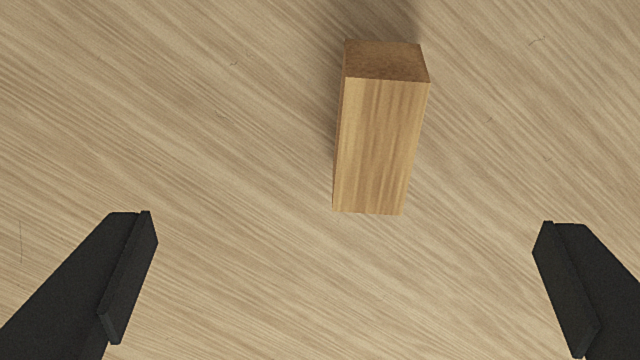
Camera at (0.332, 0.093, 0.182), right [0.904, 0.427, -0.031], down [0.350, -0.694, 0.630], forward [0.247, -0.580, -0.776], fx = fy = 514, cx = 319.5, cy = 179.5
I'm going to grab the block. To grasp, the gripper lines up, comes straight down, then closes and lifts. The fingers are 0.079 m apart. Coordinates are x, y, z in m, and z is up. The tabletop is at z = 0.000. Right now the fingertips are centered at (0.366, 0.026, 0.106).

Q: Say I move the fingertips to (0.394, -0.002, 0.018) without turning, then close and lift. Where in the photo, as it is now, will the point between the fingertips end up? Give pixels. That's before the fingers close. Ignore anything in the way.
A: (373, 140)

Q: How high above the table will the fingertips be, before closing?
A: 0.018 m

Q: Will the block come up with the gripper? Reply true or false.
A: true

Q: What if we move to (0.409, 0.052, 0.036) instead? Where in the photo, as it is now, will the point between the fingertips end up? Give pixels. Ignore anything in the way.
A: (507, 58)

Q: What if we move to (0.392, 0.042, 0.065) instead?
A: (458, 114)
